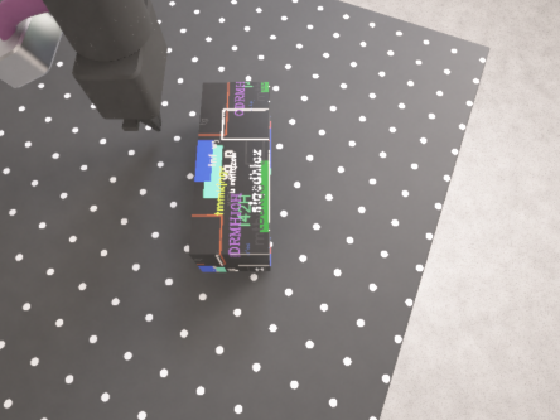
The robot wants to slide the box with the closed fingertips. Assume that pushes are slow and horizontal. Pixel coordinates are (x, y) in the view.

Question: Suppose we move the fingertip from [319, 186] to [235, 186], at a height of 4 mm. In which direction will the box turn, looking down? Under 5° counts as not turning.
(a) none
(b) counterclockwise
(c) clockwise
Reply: a
